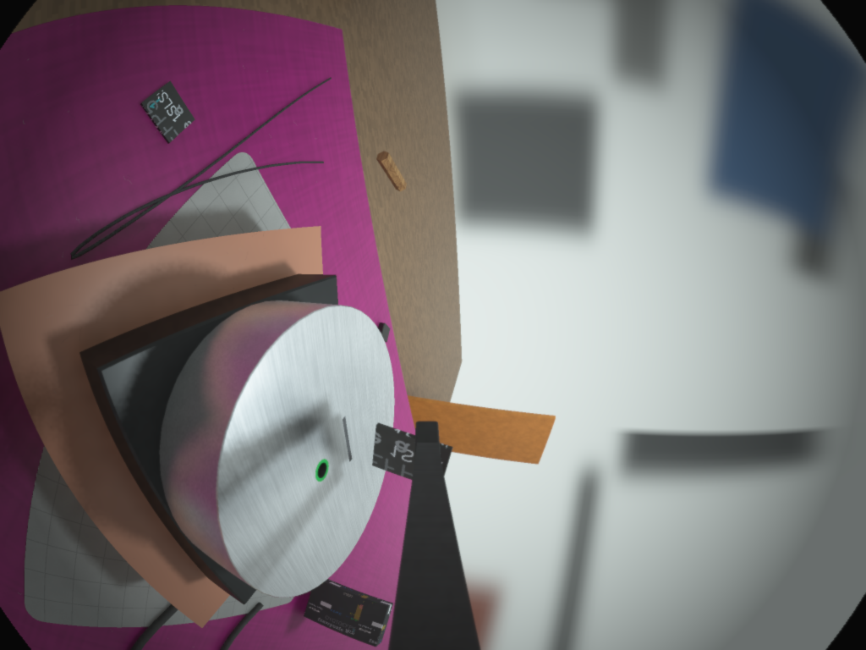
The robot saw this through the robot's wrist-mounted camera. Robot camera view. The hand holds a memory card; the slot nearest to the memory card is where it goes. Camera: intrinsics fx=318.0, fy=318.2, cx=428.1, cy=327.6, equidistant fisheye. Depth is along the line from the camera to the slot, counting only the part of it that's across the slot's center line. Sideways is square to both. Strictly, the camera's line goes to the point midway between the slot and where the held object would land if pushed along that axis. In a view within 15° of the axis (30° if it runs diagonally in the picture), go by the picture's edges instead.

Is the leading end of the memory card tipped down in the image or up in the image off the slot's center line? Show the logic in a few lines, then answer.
Leading end at [374, 445]
30 mm back along its center line: [441, 467]
If it were straight, that would be at [442, 459]
The difference has a component of 8.0 px down in the image
At about 2.4 px/mm, that's 8.0 / 2.4 = 3.3 mm
Its back end leans asin(3.3 / 30) = 6° that way, so its leading end points up in the image
=> Up
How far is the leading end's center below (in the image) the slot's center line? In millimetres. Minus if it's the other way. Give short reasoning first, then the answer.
Leading end at [374, 445], slot at [347, 440]
Gap along the axis ≈ 12.2 mm
Pushed straight in, it lands at [349, 438]
Its miss has a component of 2.1 px up in the image
Scale that way ≈ 2.23 px/mm
Offset = 2.1 / 2.23 = 0.9 mm
=> -0.9
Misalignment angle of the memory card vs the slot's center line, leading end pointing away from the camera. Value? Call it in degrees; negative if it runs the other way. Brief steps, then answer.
If it were straight, the memory card would be seen about 68° from end-on
It's seen about 75° from end-on
Its back end leans 75 - 68 = 7° farther from the camera, so its leading end points closer to the camera
=> -7
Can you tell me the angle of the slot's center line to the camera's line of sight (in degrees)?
63
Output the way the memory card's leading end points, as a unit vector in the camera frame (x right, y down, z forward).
[-0.95, -0.25, 0.21]
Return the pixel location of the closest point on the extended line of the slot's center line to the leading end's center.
[372, 446]
